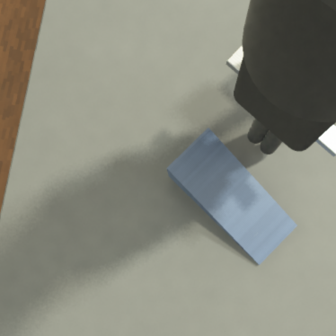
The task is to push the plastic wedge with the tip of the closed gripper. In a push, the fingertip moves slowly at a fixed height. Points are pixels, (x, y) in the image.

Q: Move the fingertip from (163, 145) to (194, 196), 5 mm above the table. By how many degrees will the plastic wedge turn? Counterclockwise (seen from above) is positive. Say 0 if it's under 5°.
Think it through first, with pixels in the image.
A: In the image, it goes mostly down.
The center of mass is at (220, 186).
The push's line passes left of the center of mass.
Pushing down, left of the center of mass, turns it counterclockwise.
Answer: 26
